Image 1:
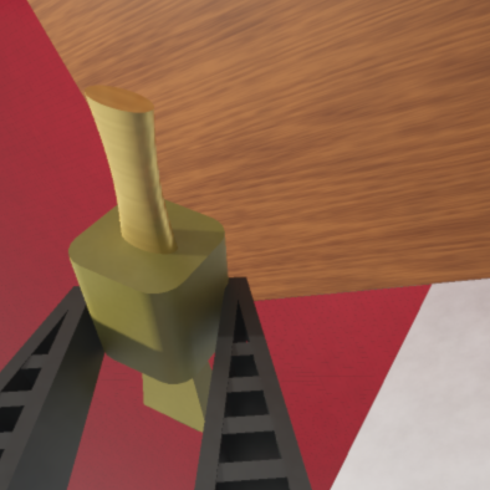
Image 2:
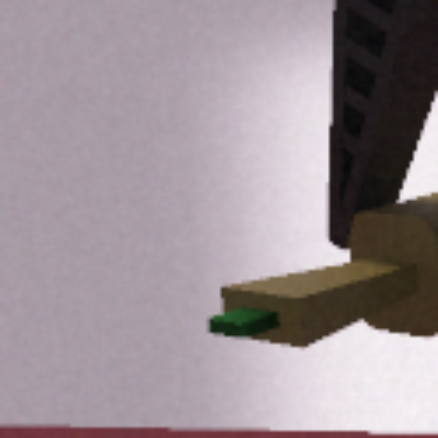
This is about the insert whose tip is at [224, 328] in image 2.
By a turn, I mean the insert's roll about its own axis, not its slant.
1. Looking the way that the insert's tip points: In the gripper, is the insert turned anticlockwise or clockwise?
Clockwise

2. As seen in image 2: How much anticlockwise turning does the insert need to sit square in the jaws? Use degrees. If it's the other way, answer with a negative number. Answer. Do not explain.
-28

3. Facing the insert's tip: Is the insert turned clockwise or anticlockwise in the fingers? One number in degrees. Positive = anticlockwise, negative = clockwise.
+28
